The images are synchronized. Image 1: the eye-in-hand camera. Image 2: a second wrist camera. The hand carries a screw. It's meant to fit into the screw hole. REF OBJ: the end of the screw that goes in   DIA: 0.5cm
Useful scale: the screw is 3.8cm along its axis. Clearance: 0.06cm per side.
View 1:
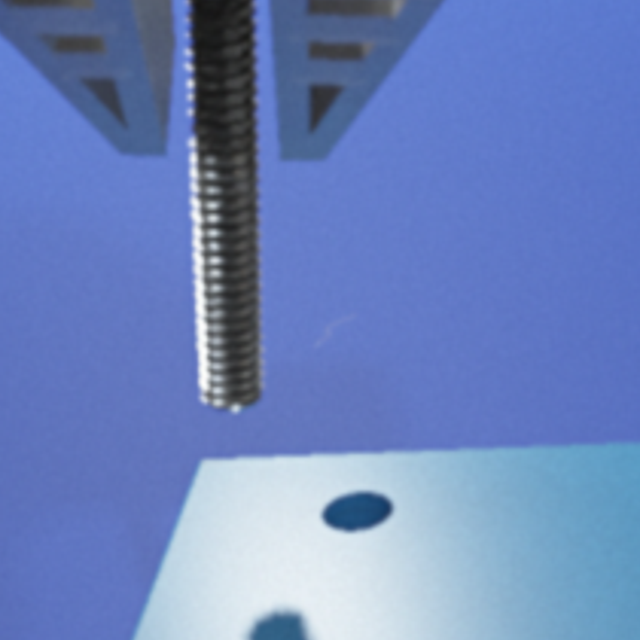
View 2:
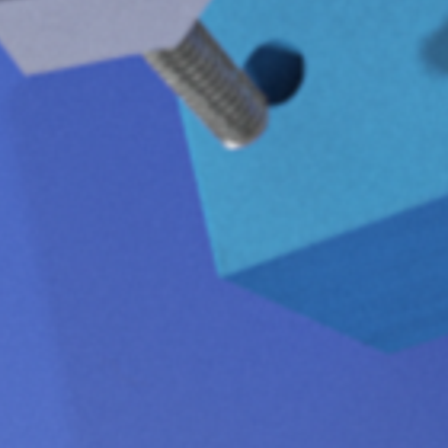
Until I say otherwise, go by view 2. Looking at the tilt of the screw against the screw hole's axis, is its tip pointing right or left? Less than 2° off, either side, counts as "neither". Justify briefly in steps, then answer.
Tip at [243, 121]
10 mm back along its center line: [191, 61]
If it were straight, that would be at [188, 84]
The difference has a component of 3.0 px right
At about 12.14 px/mm, that's 3.0 / 12.14 = 0.2 mm
Its back end leans asin(0.2 / 10) = 1° that way, so its tip points left
Final answer: neither
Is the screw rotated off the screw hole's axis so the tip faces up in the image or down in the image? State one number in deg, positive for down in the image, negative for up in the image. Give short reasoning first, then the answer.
Tip at [243, 121]
10 mm back along its center line: [191, 61]
If it were straight, that would be at [188, 84]
The difference has a component of 22.7 px up in the image
At about 12.93 px/mm, that's 22.7 / 12.93 = 1.8 mm
Its back end leans asin(1.8 / 10) = 10° that way, so its tip points down in the image
Final answer: 10
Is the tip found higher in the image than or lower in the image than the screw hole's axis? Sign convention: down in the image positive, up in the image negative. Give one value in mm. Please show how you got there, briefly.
Tip at [243, 121], screw hole at [273, 73]
Gap along the axis ≈ 11.9 mm
Pushed straight in, it lands at [300, 160]
Its miss has a component of 90.6 px down in the image
Scale that way ≈ 11.14 px/mm
Offset = 90.6 / 11.14 = 8.1 mm
Final answer: 8.1
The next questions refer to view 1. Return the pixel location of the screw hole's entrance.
[357, 511]
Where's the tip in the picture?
[233, 396]
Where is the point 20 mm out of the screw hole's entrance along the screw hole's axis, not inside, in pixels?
[323, 295]
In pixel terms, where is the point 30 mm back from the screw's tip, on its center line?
[222, 31]
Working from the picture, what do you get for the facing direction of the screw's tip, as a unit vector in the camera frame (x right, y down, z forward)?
[-0.03, 0.76, 0.65]
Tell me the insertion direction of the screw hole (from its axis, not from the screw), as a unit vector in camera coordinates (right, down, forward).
[0.13, 0.81, 0.57]
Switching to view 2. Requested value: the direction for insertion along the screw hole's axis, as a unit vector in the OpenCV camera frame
[0.43, 0.10, 0.90]
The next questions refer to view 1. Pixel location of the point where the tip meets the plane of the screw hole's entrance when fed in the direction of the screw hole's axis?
[257, 518]
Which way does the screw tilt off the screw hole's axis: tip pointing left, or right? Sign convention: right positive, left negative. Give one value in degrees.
-8
